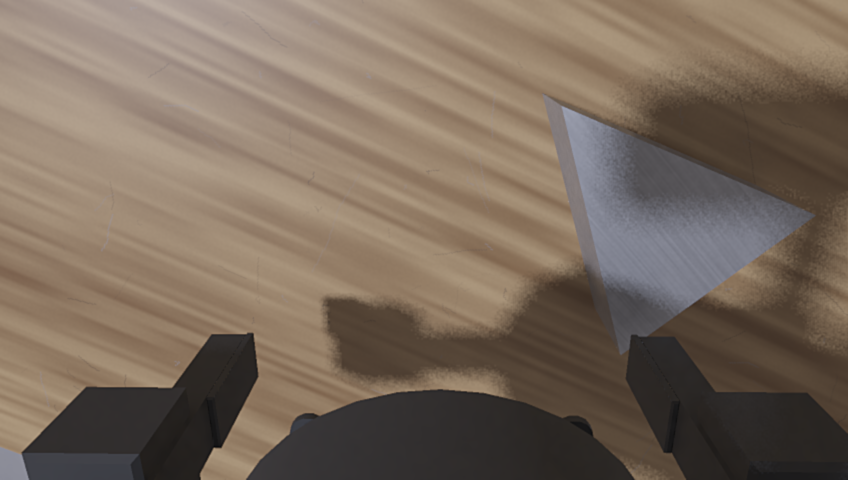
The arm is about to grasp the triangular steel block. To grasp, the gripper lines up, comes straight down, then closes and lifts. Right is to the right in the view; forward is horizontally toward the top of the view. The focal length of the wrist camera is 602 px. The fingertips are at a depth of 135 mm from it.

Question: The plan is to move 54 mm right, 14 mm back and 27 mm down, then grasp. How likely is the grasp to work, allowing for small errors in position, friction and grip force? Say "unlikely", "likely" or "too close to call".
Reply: unlikely

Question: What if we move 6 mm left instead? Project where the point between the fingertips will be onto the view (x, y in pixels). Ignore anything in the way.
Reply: (413, 355)

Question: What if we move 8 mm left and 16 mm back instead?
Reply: (406, 416)
